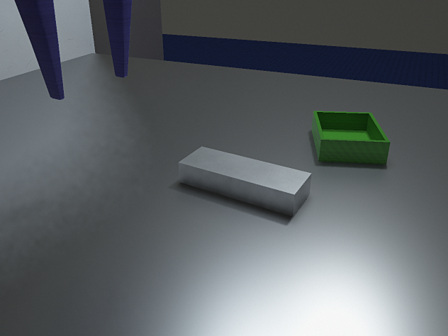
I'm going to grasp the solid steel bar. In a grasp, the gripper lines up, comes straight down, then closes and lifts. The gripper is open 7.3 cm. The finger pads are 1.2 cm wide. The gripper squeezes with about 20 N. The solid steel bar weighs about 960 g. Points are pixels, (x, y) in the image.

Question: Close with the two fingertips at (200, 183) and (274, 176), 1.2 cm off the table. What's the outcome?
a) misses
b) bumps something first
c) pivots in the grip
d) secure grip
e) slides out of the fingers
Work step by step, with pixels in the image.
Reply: Way in: a finger hits the solid steel bar at (276, 169).
Answer: b
